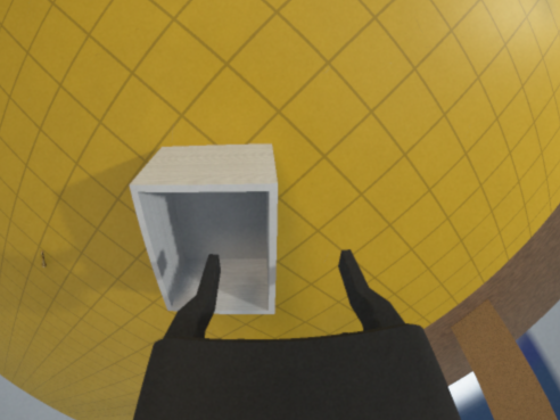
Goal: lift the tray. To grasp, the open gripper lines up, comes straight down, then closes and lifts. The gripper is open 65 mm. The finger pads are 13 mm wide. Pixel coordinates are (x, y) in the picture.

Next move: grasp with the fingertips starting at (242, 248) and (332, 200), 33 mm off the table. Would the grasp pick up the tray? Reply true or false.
true
